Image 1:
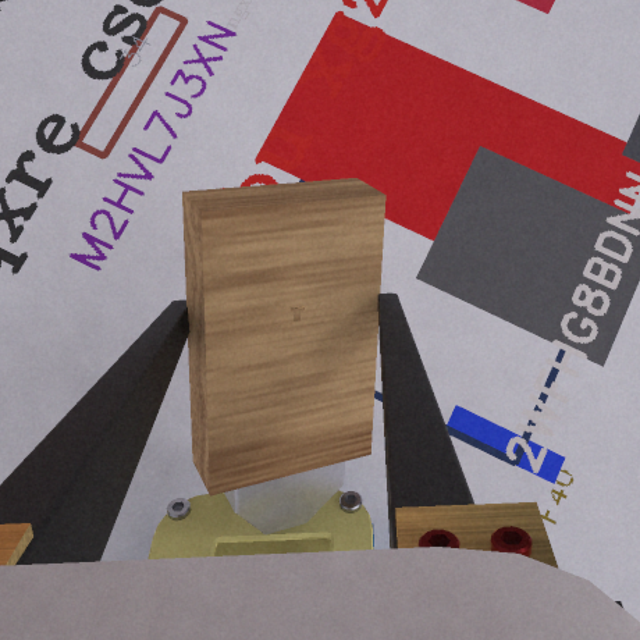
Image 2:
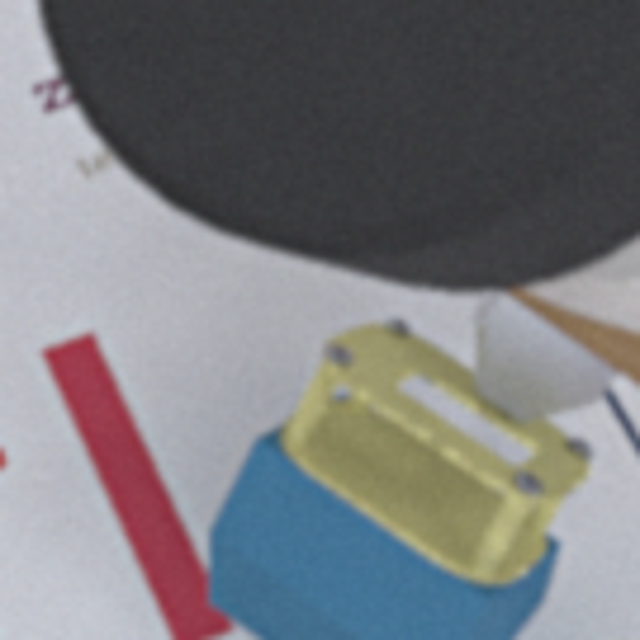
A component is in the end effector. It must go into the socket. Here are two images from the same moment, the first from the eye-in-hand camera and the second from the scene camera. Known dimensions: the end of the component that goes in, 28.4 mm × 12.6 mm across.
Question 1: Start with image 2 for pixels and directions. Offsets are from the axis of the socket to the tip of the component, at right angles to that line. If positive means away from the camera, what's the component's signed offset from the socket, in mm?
+9 mm
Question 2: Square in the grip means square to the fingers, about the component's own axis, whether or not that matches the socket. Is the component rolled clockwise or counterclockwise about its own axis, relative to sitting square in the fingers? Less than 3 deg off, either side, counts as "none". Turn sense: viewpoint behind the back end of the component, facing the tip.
Counterclockwise
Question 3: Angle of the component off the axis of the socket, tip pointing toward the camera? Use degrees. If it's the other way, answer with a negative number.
15
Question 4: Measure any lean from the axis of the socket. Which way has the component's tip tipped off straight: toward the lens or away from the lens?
Toward the lens, by 15°.
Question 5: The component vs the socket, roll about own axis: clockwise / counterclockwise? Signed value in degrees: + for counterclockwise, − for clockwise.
25
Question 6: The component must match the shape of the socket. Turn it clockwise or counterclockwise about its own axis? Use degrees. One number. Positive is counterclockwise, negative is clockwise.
-25
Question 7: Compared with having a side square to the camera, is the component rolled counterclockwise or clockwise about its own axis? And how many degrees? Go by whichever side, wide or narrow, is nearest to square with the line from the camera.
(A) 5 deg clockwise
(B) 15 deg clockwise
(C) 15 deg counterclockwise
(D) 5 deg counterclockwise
C
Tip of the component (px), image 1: (282, 522)
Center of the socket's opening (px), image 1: (271, 560)
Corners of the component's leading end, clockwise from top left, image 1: (257, 522), (299, 511), (307, 522), (264, 535)
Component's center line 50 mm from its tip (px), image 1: (284, 346)
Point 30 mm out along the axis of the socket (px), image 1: (257, 483)
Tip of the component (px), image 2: (498, 404)
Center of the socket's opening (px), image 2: (467, 415)
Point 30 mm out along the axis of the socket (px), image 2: (536, 288)
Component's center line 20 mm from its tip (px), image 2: (559, 324)
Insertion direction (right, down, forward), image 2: [-0.41, 0.83, 0.36]
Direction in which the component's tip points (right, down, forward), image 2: [-0.58, 0.80, 0.13]
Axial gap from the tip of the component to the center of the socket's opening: 2 mm
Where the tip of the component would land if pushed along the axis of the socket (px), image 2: (495, 411)
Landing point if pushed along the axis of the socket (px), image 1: (283, 526)
